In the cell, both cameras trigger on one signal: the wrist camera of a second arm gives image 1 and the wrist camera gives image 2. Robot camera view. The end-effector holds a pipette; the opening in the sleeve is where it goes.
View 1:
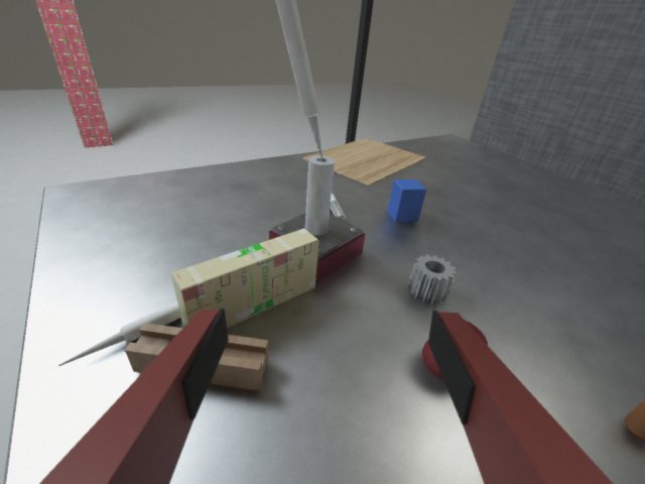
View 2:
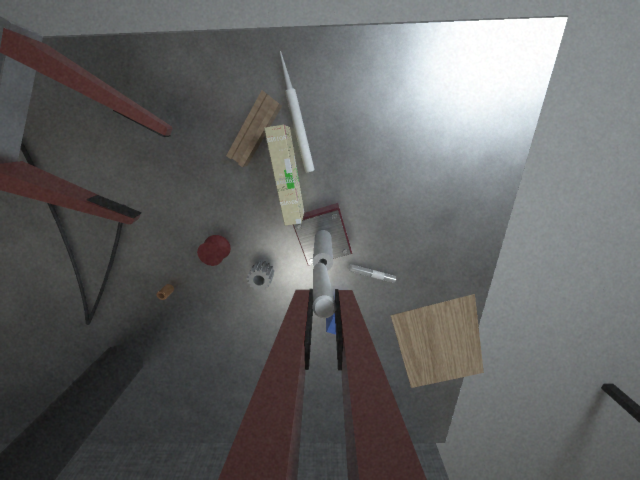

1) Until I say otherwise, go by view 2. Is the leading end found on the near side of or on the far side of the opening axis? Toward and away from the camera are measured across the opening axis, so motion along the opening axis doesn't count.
near side
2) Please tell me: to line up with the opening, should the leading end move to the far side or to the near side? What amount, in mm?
far side, 2 mm
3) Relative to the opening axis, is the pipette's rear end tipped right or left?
right
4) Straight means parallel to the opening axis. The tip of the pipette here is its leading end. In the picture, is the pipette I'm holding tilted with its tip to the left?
Yes
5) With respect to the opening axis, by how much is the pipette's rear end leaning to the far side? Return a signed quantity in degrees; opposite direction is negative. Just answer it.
-17.6
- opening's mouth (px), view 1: (321, 160)
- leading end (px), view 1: (321, 158)
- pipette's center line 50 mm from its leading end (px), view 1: (304, 84)
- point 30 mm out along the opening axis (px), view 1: (325, 116)
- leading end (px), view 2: (319, 261)
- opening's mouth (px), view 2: (322, 262)
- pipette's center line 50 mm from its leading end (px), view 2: (320, 275)
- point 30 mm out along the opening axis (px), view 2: (322, 280)
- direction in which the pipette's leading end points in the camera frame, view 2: [-0.02, -0.09, 1.00]
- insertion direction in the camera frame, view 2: [0.01, -0.38, 0.92]
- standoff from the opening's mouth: 3 mm
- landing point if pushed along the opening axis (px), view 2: (319, 260)
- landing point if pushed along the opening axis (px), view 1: (321, 162)
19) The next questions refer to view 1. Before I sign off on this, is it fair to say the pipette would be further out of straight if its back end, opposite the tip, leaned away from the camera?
No
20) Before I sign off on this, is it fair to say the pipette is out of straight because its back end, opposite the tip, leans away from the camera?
No
